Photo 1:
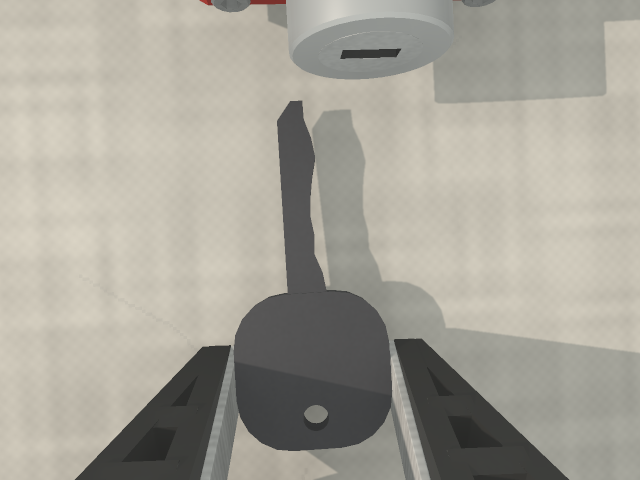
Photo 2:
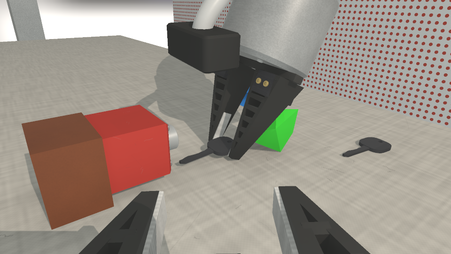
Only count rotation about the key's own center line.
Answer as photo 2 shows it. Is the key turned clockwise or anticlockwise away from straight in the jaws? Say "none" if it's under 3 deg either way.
none
